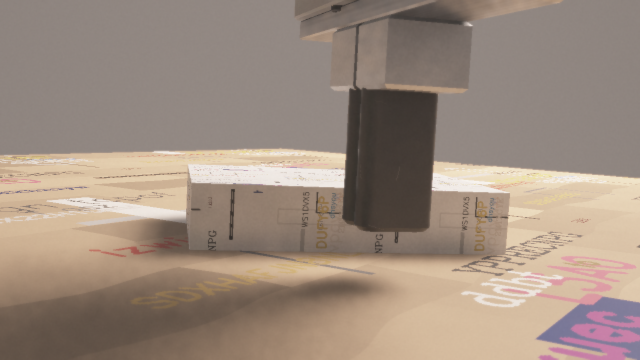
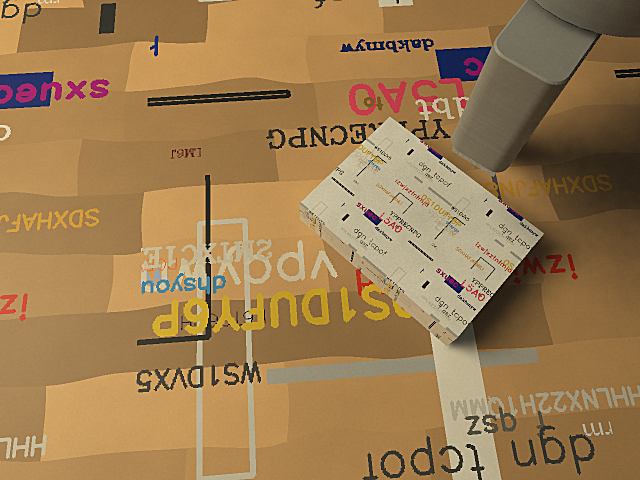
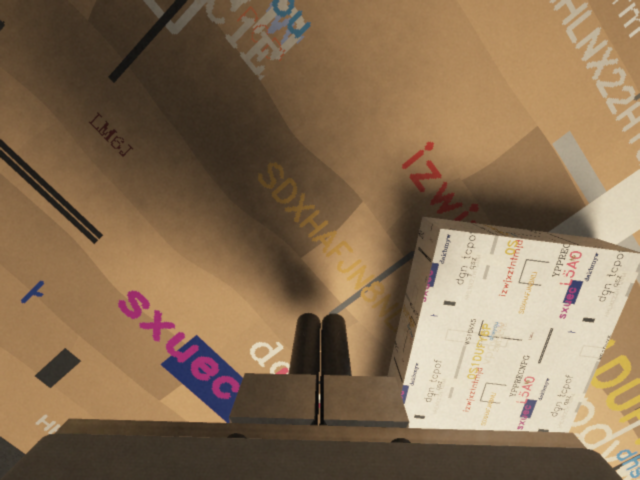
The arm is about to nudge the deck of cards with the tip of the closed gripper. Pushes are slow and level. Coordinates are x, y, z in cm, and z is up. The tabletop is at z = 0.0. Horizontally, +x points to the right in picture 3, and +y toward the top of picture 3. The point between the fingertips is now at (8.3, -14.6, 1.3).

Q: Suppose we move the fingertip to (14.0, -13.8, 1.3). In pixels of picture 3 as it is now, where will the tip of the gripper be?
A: (469, 318)

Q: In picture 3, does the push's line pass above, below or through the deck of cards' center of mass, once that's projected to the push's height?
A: Above it

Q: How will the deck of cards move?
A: It slides, and turns clockwise by about 15° (seen from above).

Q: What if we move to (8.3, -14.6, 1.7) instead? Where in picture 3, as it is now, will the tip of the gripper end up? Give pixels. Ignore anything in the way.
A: (320, 339)
